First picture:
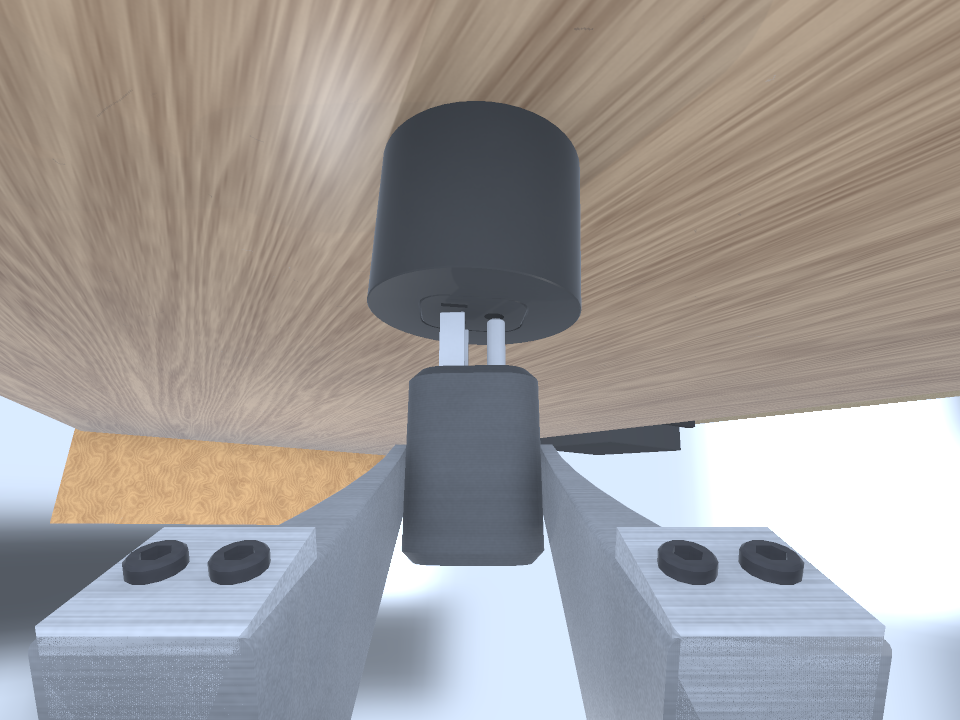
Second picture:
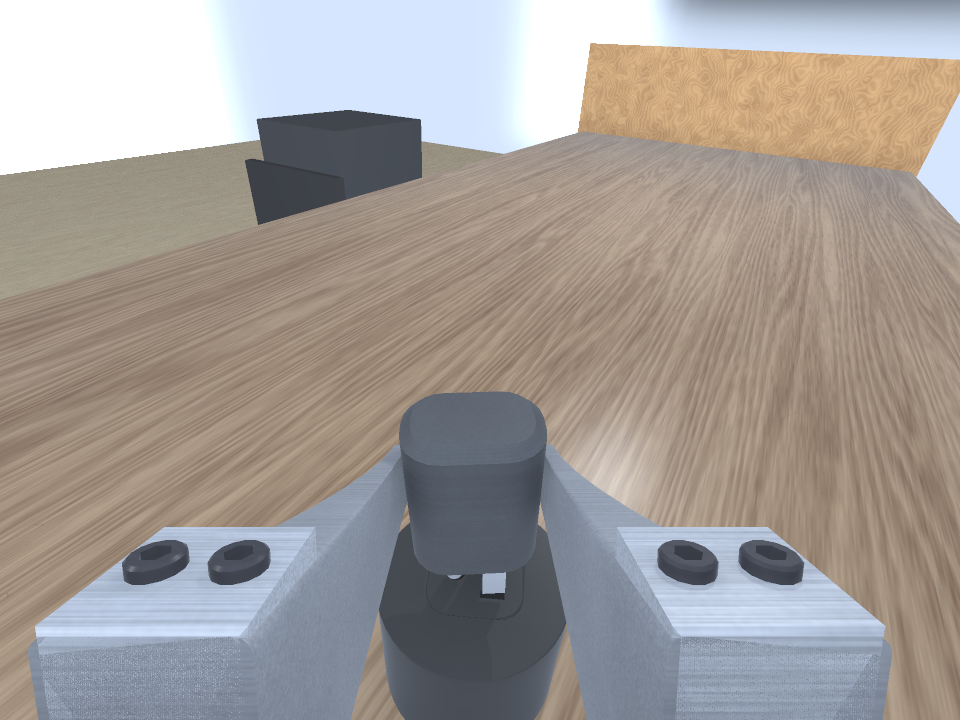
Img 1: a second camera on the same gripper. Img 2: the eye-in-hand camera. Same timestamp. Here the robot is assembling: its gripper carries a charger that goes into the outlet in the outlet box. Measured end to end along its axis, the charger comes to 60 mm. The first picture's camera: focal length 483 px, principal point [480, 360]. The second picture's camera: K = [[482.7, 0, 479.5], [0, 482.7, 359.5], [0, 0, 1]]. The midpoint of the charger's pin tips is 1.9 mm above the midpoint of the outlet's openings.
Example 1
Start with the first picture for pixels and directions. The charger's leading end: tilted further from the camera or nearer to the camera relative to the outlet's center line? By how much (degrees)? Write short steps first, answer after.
If it were straight, the charger would be seen about 70° from end-on
It's seen about 68° from end-on
Its rear end leans 70 - 68 = 2° nearer to the camera, so its leading end points further from the camera
=> 2° further

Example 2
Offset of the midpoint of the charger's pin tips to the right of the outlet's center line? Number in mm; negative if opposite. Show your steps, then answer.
Leading end at [474, 321], outlet at [472, 315]
Gap along the axis ≈ 1.9 mm
Pushed straight in, it lands at [474, 314]
Its miss has a component of 1.8 px to the right
Scale that way ≈ 3.68 px/mm
Offset = 1.8 / 3.68 = 0.5 mm
=> 0.5

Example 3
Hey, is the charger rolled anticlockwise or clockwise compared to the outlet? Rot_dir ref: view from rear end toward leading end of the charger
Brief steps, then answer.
Across its leading end, its midline runs from [443, 321] to [504, 320]
Matched to the outlet, that would run from [443, 320] to [504, 322]
So it's rolled about 7° anticlockwise
=> Anticlockwise

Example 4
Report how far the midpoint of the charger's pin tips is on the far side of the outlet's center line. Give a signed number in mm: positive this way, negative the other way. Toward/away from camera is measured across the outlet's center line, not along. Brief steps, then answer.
The first picture: leading end at [474, 321], outlet at [472, 315]
The second picture: leading end at [474, 571], outlet at [476, 573]
Let g be the gap along the axis, d the offset away from the first picture's camera, and s the offset to the right in the first picture
s ≈ 0.5 mm
In the first picture it looks 1.6 mm out along the axis: 0.94 g + 0.35 d = 1.6
In the second picture it looks 0.5 mm out along the axis: 0.55 g + 0.84 d - 0.02 s = 0.5
Solving: g = 2.0 mm, d = -0.7 mm
=> -0.7

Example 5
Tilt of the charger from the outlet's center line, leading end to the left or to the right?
Left

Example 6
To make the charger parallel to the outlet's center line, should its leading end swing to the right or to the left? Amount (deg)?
3° right

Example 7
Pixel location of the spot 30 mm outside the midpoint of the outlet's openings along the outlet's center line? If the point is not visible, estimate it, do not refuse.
[466, 425]

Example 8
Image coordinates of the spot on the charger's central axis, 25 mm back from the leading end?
[473, 412]

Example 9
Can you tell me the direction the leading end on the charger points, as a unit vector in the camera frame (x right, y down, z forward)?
[0.00, -0.95, 0.30]

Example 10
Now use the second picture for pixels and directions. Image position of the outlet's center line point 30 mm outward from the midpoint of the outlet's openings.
[480, 505]

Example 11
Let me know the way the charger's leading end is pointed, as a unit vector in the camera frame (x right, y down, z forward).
[0.00, 0.82, 0.57]

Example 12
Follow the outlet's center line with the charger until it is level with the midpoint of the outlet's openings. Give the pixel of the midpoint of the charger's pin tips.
[474, 575]

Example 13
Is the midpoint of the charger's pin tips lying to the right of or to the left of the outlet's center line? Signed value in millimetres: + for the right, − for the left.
-0.5

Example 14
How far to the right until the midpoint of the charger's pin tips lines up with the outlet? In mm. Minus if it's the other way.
0.5
